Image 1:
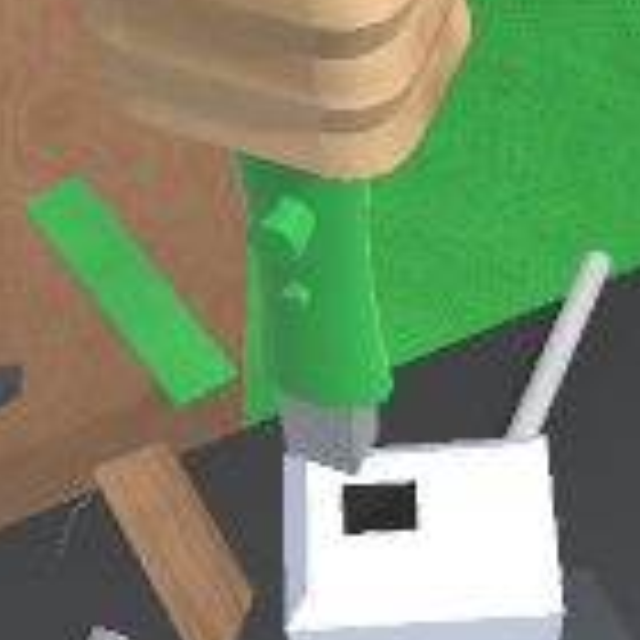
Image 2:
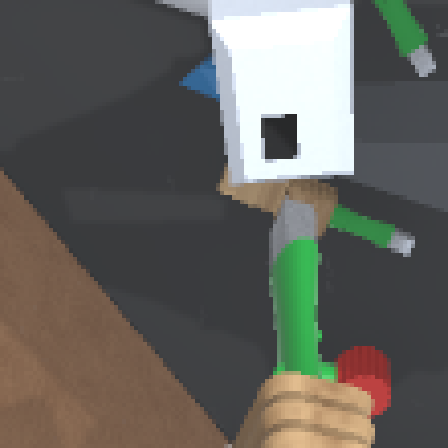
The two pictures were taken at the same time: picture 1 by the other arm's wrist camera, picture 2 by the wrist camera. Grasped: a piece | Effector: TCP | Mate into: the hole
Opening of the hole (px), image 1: (379, 507)
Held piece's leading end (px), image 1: (332, 445)
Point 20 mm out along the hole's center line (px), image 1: (361, 355)
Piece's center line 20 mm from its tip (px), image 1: (311, 258)
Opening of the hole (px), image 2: (279, 137)
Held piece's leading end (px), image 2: (291, 218)
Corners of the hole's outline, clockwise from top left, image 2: (259, 117), (296, 113), (299, 157), (263, 160)
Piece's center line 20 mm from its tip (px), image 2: (296, 334)
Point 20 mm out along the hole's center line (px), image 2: (280, 250)
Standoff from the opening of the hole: 11.4 mm
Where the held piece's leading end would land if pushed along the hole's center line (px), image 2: (290, 156)
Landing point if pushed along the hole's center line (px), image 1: (345, 523)

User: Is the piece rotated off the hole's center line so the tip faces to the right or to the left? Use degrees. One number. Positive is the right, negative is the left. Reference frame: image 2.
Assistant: -1

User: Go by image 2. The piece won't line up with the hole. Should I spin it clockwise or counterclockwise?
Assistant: Spin it 25° counterclockwise.

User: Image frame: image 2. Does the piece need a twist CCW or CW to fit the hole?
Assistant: It needs a 25° twist CCW.

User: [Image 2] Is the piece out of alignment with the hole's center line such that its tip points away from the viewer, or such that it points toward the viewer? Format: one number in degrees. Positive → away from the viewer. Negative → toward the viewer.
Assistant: 2

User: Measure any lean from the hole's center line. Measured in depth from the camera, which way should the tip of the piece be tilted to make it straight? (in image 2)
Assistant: Toward the camera

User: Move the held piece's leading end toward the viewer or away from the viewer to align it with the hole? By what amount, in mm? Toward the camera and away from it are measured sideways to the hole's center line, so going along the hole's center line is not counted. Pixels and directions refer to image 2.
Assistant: 2.7 mm toward

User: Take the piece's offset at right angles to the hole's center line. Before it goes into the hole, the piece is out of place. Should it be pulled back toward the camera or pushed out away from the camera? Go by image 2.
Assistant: Pulled back
